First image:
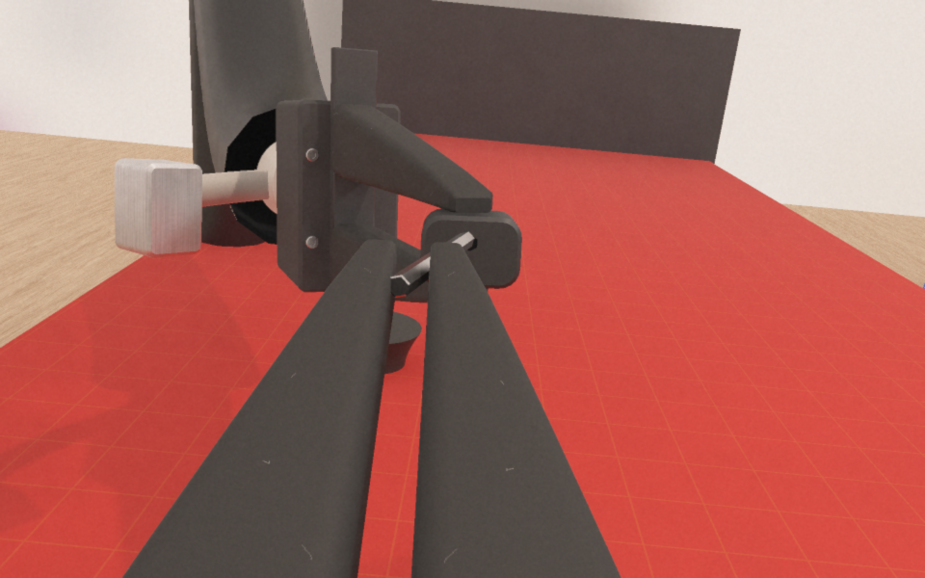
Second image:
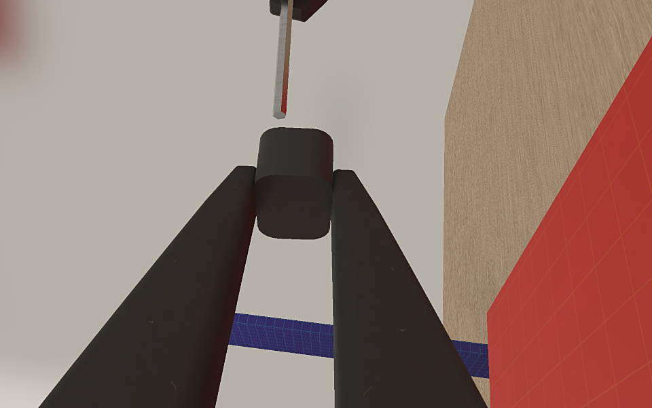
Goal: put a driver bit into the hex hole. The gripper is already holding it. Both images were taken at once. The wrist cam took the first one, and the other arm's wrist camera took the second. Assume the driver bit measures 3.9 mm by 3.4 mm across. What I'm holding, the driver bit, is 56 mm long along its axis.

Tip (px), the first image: [466, 239]
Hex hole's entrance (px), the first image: [470, 243]
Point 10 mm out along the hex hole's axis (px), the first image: [471, 249]
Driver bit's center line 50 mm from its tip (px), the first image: [408, 279]
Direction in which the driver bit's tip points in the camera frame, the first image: [0.19, -0.19, 0.96]
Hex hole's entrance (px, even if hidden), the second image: [287, 158]
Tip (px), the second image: [279, 116]
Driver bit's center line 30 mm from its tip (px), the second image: [284, 30]
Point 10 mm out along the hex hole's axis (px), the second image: [289, 131]
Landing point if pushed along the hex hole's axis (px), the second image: [275, 154]
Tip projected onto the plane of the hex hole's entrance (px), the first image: [464, 231]

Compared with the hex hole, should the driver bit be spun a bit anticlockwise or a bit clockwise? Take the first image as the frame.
anticlockwise

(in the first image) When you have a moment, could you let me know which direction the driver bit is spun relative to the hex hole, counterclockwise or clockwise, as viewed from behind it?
Clockwise

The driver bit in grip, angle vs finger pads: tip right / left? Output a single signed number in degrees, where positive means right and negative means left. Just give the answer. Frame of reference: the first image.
+13

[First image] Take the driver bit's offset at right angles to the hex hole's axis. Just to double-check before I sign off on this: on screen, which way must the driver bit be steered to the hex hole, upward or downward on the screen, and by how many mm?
Downward, 3.0 mm

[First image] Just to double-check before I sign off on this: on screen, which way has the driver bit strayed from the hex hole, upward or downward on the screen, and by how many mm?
Upward, 3.0 mm

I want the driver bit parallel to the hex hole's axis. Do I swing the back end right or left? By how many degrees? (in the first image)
Right, 13 deg

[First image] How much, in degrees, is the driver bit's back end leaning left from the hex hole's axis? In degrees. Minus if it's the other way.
+13
